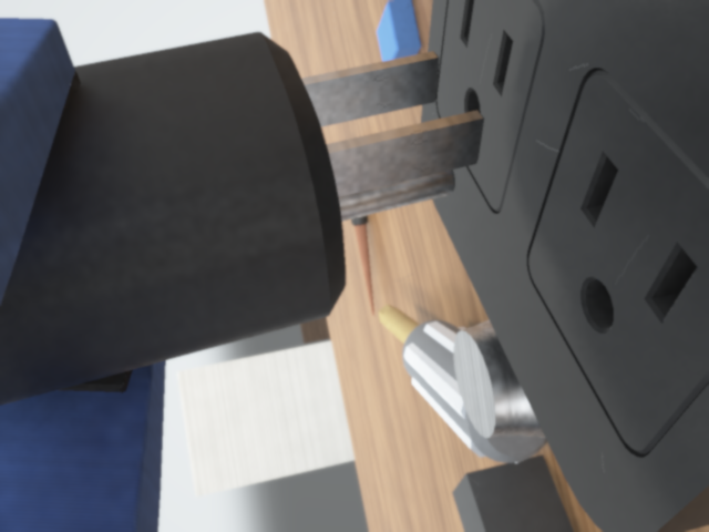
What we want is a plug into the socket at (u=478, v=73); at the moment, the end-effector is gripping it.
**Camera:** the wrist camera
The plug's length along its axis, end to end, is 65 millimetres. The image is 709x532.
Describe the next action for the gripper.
Swing the plug's tail end 4° up in the image, pivoting on its tip. Shift the plug 8.0 mm up in the image and 11.1 mm away from the camera. Then slide it straight in.
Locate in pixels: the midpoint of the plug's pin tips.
(453, 140)
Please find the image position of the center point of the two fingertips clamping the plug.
(74, 195)
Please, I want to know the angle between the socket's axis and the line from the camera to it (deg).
67°
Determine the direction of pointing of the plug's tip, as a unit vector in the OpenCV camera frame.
[0.96, -0.25, 0.16]
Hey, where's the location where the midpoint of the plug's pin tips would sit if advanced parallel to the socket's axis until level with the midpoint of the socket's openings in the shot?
(517, 130)
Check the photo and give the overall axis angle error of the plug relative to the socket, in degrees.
4°
